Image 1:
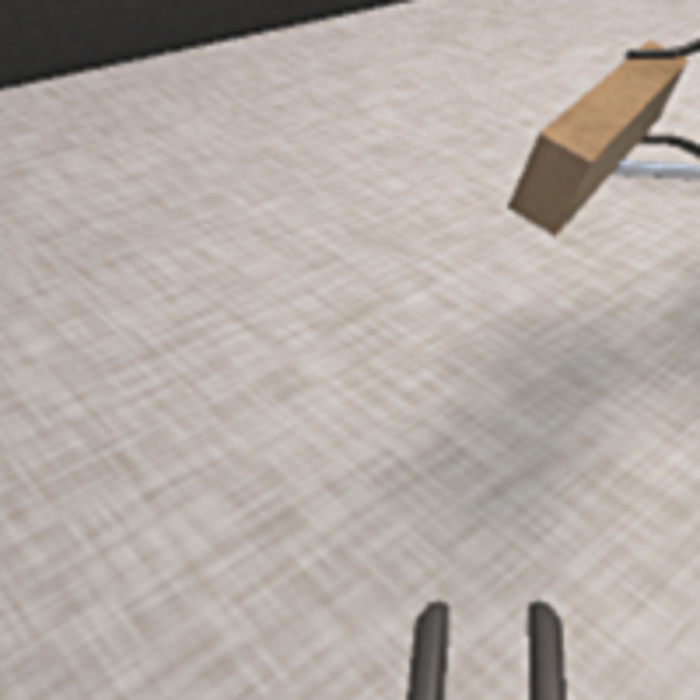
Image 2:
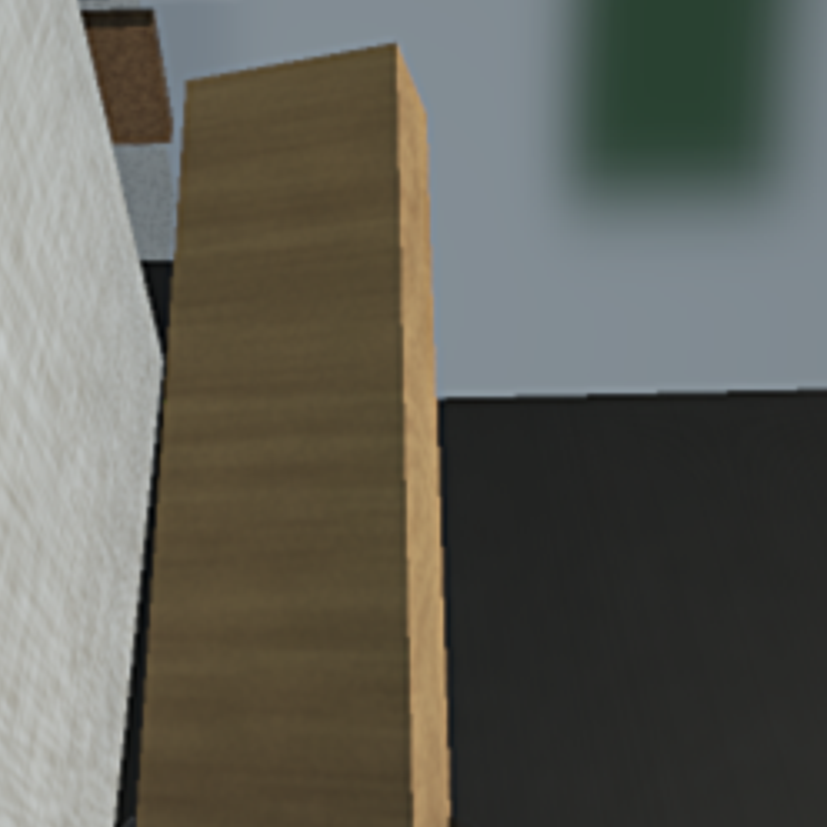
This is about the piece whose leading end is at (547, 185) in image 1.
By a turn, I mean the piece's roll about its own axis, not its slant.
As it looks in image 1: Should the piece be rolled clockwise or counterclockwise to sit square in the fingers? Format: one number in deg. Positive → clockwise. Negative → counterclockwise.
-18
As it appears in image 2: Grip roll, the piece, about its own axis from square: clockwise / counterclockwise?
Counterclockwise
